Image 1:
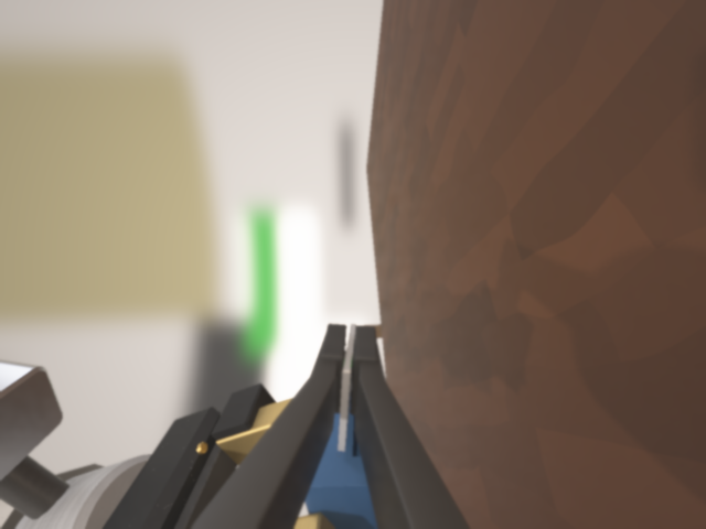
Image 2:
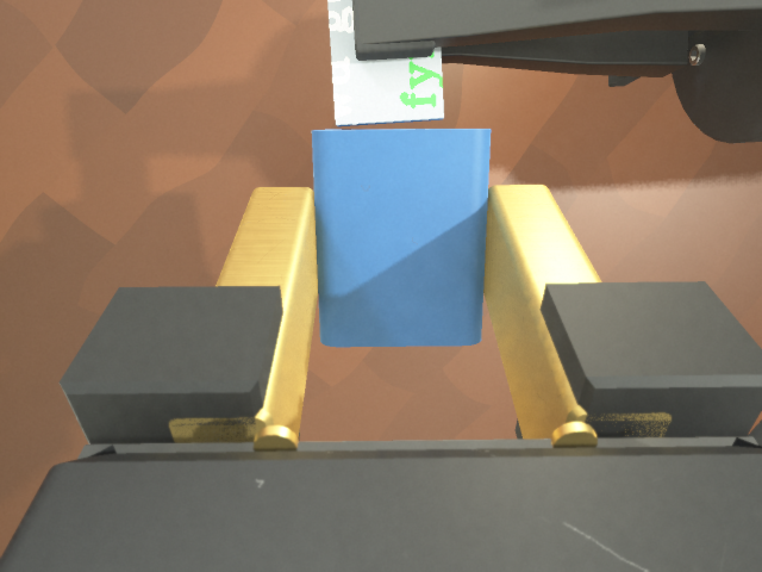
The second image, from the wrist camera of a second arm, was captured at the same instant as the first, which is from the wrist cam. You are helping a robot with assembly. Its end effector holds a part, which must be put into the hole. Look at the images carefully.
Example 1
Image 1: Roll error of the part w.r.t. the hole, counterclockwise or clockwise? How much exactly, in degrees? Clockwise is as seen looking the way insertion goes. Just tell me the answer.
clockwise, 2°
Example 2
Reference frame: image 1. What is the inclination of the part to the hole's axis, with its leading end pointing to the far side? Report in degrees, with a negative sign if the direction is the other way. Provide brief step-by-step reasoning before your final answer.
If it were straight, the part would be seen about 38° from end-on
It's seen about 40° from end-on
Its back end leans 40 - 38 = 2° to the far side, so its leading end points to the near side
=> -2
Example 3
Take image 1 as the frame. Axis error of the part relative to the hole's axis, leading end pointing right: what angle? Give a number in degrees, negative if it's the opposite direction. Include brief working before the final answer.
Leading end at (345, 418)
30 mm back along its center line: (350, 349)
If it were straight, that would be at (333, 352)
The difference has a component of 16.6 px right
At about 3.19 px/mm, that's 16.6 / 3.19 = 5.2 mm
Its back end leans asin(5.2 / 30) = 10° that way, so its leading end points left
=> -10
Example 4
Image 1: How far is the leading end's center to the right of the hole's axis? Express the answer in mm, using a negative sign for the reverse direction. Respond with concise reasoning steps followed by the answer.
Leading end at (345, 418), hole at (357, 421)
Gap along the axis ≈ 1.4 mm
Pushed straight in, it lands at (345, 421)
Its miss has a component of 11.2 px left
Scale that way ≈ 2.82 px/mm
Offset = 11.2 / 2.82 = 4.0 mm
=> -4.0
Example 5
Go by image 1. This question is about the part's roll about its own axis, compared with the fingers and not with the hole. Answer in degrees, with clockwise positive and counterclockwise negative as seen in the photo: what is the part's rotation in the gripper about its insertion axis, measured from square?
+2°
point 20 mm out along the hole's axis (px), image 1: (350, 379)
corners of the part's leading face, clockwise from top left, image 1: (345, 391), (351, 392), (344, 451), (337, 450)
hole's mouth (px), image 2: (390, 129)
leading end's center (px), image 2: (389, 122)
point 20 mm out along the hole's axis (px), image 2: (390, 35)
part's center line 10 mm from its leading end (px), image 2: (387, 76)
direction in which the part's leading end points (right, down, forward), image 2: [0.06, 0.99, 0.11]
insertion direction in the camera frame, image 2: [0.01, 0.96, 0.28]
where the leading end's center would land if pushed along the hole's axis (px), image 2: (389, 129)
